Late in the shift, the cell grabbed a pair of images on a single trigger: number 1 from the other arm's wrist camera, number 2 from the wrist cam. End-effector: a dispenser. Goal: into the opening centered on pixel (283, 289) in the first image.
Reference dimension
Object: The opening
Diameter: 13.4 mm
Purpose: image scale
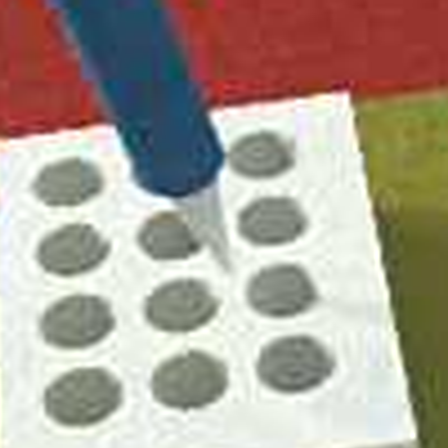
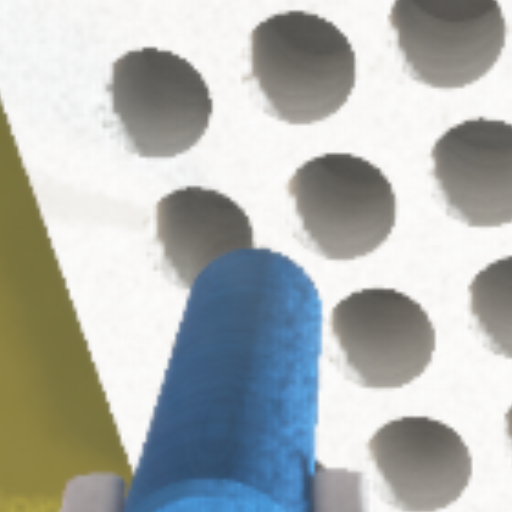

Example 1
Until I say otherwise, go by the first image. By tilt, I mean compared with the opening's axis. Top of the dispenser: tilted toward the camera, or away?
Toward

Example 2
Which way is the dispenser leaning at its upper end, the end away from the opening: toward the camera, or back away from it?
Toward the camera

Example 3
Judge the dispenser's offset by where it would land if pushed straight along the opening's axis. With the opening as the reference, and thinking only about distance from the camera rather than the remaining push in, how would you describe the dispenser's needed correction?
Closer to the camera

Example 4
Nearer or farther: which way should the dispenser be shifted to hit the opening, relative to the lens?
Nearer

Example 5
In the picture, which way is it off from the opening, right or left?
left

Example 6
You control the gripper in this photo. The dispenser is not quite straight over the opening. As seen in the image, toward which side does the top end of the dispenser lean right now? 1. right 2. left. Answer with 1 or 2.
2

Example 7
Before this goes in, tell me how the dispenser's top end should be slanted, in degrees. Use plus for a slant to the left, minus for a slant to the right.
-8°

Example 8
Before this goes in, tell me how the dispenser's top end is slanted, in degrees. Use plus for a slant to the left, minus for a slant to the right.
+8°
